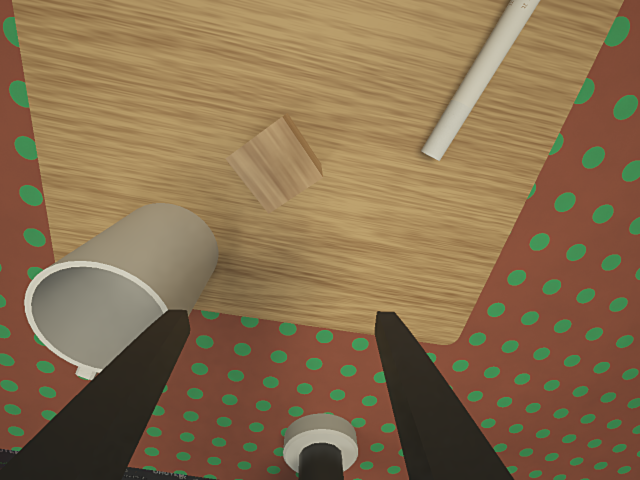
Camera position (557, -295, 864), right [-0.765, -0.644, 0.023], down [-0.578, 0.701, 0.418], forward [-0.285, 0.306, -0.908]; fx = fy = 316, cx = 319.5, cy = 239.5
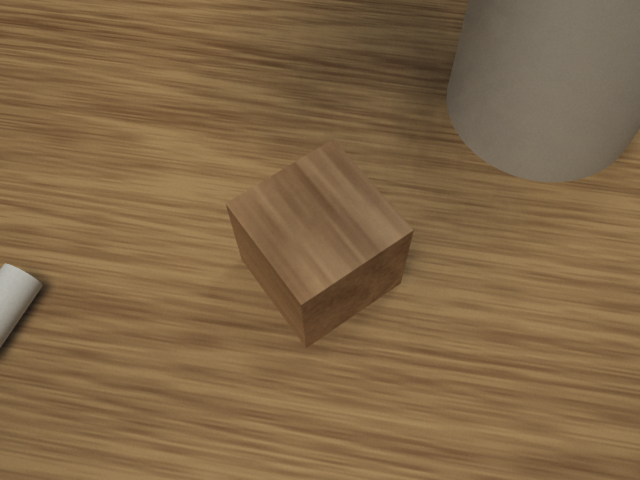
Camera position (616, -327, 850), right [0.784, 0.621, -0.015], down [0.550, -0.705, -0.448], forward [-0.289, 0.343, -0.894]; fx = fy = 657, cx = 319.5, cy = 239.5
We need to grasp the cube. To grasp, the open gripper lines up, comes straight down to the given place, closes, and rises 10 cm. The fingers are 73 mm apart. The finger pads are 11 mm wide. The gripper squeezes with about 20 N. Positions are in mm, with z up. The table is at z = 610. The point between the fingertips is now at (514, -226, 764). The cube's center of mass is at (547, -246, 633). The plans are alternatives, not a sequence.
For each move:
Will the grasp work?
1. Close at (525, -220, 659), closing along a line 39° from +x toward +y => No
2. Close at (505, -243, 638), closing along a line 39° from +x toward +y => No
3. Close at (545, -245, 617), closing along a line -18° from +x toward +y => Yes
